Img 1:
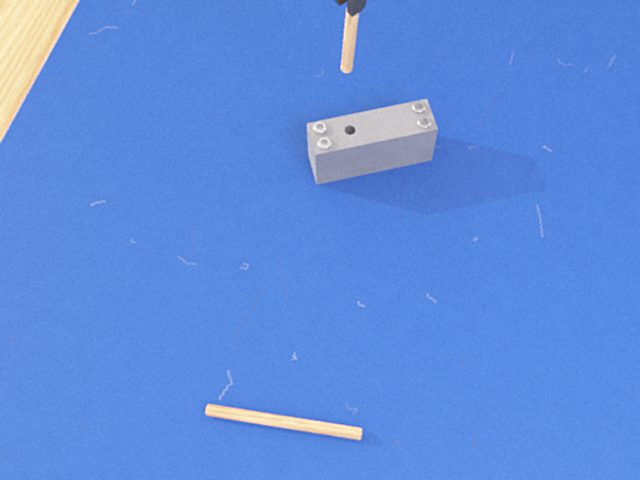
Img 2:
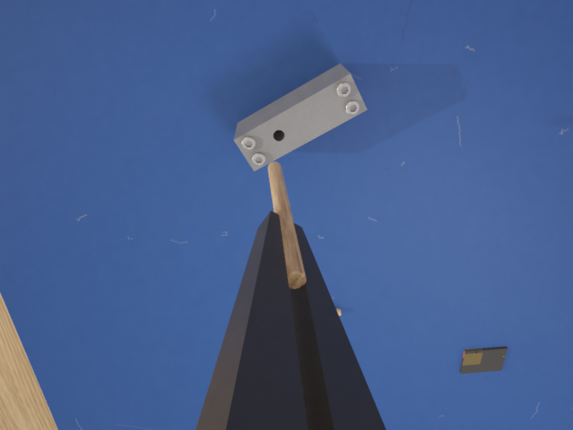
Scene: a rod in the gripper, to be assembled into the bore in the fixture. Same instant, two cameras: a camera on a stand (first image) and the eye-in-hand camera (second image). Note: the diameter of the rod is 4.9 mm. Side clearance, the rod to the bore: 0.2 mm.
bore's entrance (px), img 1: [350, 130]
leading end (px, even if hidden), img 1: [346, 69]
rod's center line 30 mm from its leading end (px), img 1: [351, 21]
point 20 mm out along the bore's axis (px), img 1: [350, 105]
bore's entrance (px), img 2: [278, 135]
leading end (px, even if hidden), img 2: [274, 167]
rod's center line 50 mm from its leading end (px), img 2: [287, 237]
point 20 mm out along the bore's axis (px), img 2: [280, 150]
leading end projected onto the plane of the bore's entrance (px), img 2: [272, 131]
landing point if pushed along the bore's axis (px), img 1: [345, 125]
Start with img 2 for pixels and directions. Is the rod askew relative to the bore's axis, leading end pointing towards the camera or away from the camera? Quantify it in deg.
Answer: away, 1°
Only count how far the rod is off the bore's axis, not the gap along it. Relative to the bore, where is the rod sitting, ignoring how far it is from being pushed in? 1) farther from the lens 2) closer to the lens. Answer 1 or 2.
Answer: 2
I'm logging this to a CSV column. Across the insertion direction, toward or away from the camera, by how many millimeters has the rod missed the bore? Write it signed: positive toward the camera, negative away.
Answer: 2.1
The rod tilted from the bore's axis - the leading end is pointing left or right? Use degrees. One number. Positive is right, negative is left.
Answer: -3
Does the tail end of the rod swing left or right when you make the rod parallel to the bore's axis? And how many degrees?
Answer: left, 3°
